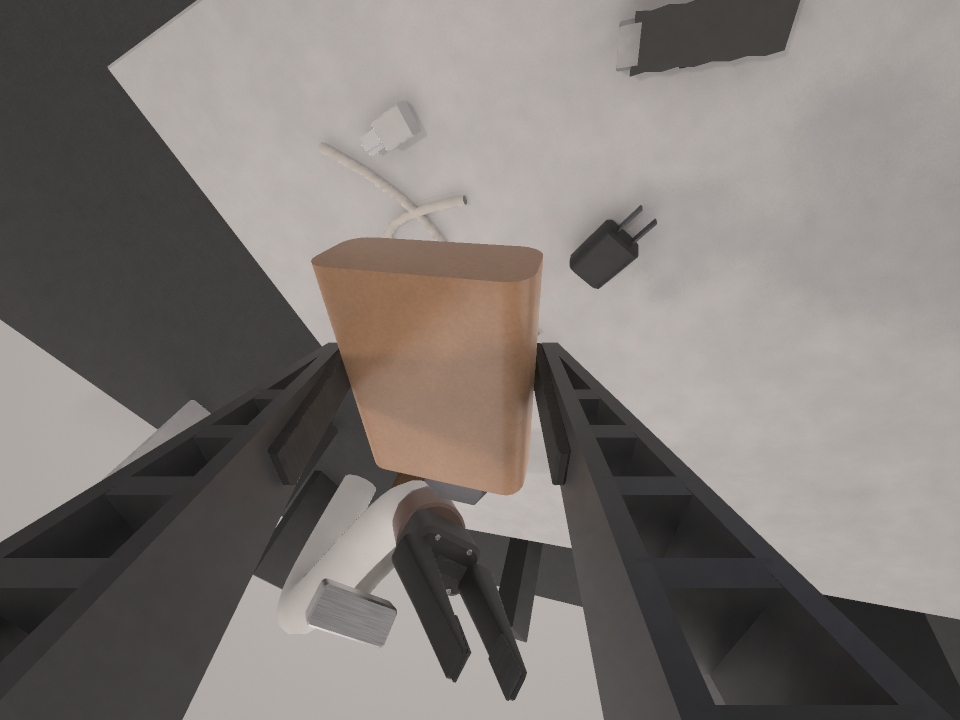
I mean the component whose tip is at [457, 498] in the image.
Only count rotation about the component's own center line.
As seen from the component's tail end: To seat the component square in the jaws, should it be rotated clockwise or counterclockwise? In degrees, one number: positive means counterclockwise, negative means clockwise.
14.9

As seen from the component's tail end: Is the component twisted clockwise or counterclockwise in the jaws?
clockwise
